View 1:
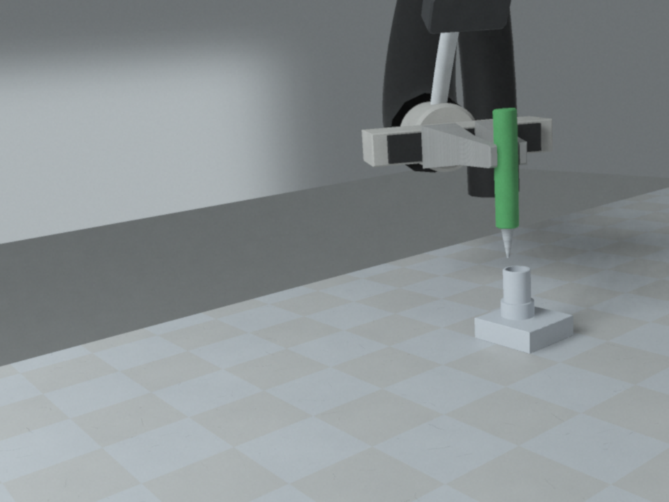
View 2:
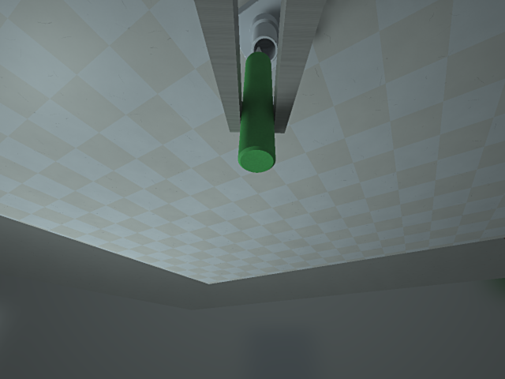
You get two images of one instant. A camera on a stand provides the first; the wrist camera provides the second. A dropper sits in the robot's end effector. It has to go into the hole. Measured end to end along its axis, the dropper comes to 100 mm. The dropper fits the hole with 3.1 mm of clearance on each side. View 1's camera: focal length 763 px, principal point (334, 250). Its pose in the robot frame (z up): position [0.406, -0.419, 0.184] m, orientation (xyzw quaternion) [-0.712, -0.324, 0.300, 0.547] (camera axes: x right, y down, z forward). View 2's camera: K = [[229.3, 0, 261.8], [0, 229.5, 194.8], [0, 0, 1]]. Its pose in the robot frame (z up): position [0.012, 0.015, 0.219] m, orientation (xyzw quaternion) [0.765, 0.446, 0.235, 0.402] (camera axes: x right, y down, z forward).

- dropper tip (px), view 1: (508, 257)
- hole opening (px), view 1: (516, 269)
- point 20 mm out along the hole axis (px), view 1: (516, 240)
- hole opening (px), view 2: (264, 50)
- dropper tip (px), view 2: (258, 48)
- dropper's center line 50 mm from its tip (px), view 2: (257, 91)
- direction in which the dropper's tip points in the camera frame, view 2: [0.00, -0.82, 0.57]
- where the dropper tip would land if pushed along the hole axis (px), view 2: (258, 43)
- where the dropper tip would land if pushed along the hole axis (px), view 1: (508, 268)

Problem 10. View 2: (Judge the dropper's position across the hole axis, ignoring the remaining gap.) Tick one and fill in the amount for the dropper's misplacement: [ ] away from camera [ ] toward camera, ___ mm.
Toward camera, 4.6 mm

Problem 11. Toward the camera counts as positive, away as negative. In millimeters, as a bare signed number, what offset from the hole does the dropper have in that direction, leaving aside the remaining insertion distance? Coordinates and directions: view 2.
4.6

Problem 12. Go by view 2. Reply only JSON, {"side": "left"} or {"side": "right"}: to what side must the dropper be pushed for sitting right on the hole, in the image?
{"side": "right"}

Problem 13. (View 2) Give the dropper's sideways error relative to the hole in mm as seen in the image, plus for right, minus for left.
-4.1 mm

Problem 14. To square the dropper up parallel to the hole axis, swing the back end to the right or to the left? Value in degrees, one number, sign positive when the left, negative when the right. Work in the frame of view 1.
0
